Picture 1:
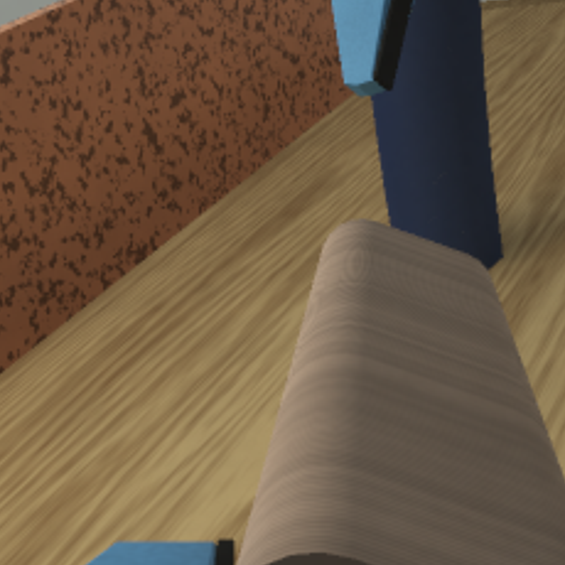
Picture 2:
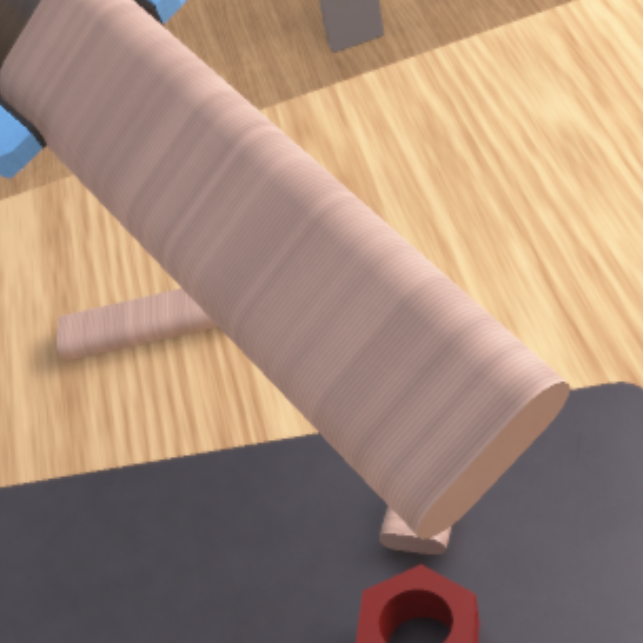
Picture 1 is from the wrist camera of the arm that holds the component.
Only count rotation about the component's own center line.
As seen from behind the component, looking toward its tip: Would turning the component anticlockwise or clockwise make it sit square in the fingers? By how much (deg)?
Anticlockwise, 19.0 degrees

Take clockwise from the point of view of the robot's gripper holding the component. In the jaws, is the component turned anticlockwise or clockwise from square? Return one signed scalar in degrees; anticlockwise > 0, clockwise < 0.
-19.0

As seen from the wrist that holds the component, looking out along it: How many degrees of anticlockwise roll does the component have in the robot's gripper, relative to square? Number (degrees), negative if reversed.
-19.0

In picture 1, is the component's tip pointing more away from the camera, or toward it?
Away
